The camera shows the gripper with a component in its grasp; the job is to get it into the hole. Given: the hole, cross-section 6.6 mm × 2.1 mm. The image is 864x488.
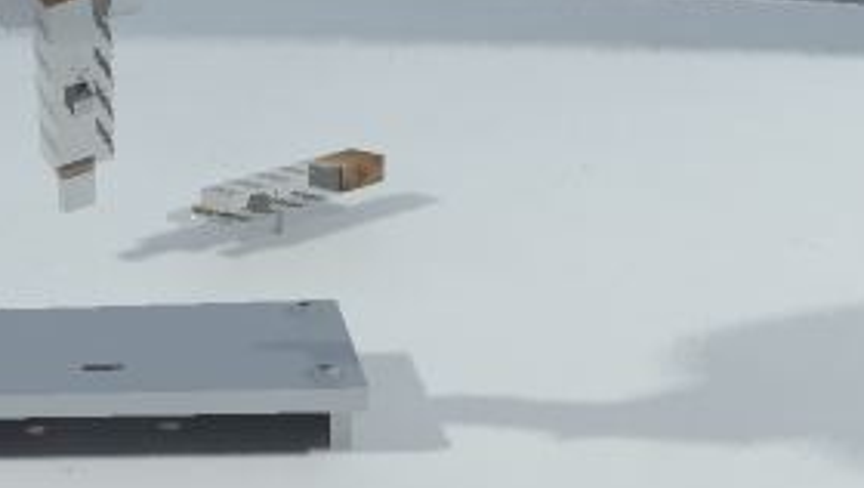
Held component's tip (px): (79, 205)
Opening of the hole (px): (102, 367)
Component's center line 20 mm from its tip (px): (74, 105)
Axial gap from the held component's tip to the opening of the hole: 25.3 mm
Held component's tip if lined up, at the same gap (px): (95, 204)
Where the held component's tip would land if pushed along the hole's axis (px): (86, 368)
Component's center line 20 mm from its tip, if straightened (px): (72, 70)
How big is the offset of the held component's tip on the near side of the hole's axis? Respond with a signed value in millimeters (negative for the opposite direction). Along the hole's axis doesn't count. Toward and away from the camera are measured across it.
0.4
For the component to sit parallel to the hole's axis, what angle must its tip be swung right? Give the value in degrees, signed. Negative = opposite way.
0
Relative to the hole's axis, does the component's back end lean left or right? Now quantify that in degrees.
0°
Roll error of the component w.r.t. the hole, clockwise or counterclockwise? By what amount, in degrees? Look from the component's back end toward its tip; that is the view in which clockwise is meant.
Can't tell exactly from this view: somewhere between 7° counterclockwise and 43° counterclockwise. I'd look again from closer, or from another side.
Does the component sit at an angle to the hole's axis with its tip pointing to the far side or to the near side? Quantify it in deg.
31° to the far side
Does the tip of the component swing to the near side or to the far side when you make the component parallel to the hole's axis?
Near side
